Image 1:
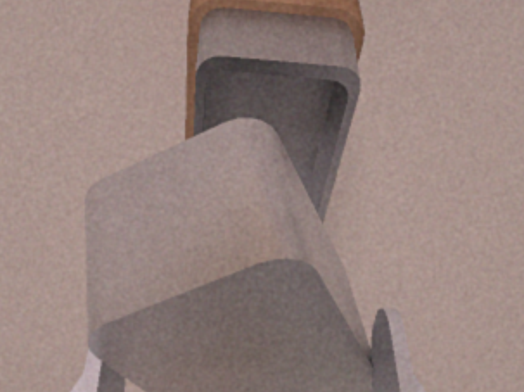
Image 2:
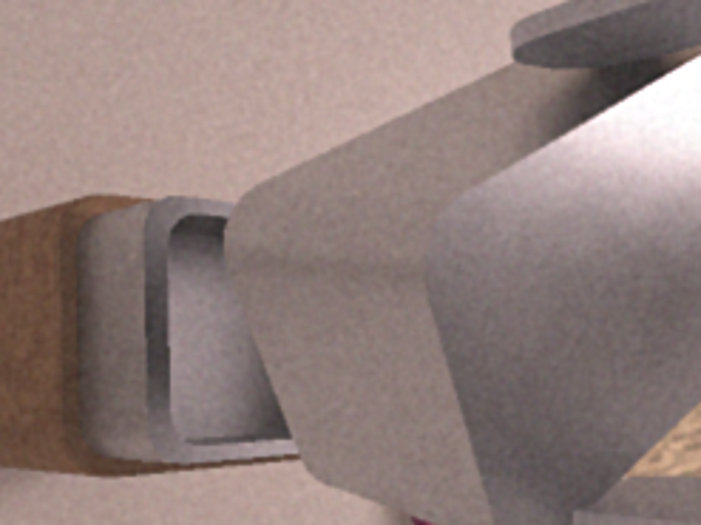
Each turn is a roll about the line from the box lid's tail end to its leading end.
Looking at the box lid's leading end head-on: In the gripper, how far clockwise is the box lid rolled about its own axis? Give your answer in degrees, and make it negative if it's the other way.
23
